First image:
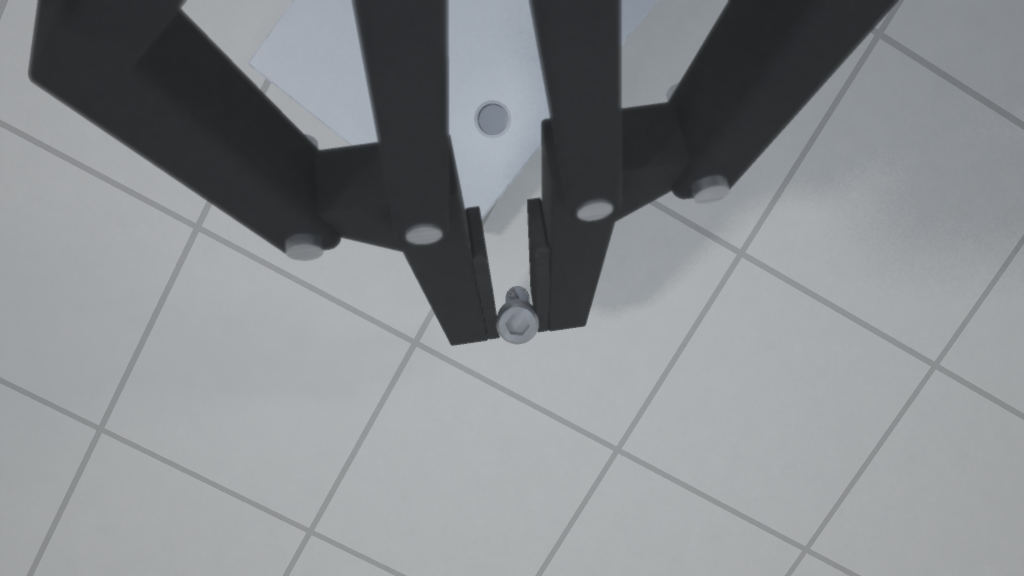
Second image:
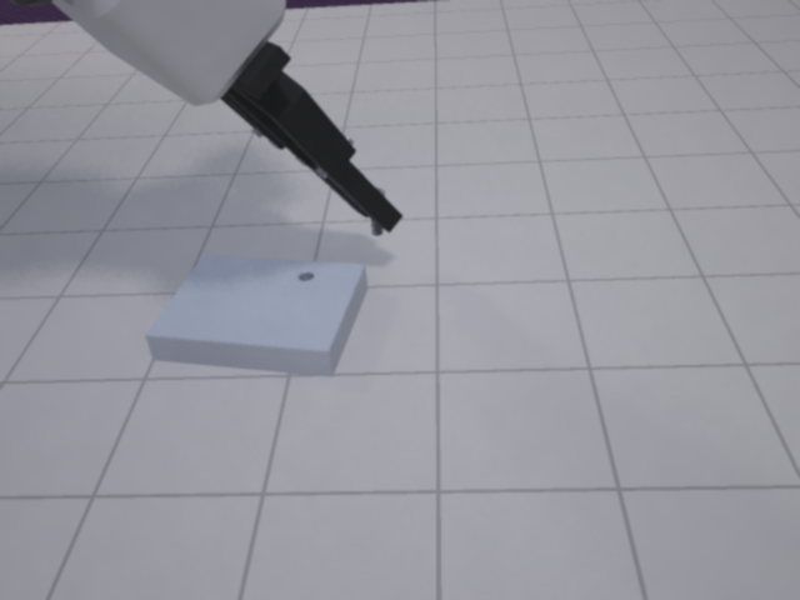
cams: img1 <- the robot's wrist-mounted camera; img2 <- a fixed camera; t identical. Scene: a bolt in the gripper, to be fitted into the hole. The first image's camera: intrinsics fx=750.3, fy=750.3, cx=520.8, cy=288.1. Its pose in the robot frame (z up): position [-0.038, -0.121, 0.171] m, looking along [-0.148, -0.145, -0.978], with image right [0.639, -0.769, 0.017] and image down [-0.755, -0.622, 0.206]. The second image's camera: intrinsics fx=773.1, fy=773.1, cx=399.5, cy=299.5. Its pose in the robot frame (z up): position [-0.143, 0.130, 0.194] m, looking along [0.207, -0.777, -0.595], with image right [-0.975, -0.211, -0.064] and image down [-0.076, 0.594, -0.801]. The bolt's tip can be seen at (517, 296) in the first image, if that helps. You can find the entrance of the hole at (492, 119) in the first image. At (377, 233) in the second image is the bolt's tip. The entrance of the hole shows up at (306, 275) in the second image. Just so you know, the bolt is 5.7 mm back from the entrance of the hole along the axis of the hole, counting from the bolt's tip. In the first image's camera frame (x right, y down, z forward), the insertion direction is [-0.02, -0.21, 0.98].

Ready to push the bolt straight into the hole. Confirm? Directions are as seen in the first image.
Not yet. Swing the bolt's back end 2° toward the top of the picture, pivoting on its tip. Shift the bolt 5.0 mm to the left and 36.2 mm toward the top of the picture. Then slide it straight in.
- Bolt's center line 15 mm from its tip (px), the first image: (517, 316)
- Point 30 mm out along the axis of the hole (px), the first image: (489, 116)
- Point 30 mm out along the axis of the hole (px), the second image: (295, 213)
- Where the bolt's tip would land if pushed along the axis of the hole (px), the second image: (378, 244)
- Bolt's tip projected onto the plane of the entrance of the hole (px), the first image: (517, 291)
